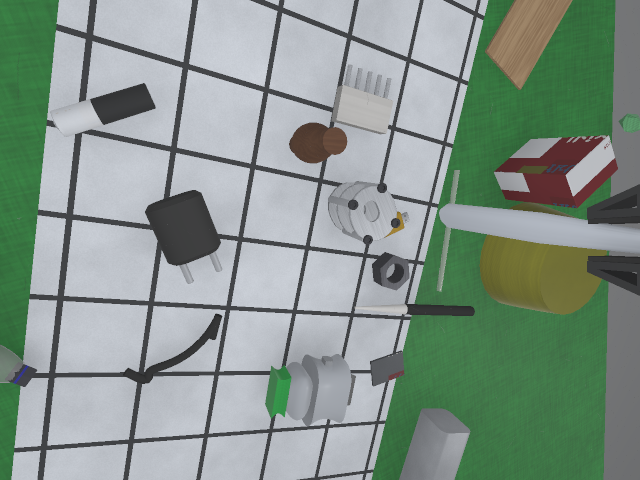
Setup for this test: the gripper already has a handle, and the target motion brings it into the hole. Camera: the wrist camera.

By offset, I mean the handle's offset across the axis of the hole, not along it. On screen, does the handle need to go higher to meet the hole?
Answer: No
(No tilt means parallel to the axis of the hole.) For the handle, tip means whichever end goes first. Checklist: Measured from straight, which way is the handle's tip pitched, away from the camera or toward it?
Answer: The tip is pitched 5.7° toward the camera.
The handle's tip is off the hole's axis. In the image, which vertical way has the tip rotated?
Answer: Down
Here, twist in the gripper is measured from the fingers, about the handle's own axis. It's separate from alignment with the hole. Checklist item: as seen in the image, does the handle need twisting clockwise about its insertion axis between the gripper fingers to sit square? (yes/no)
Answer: Yes
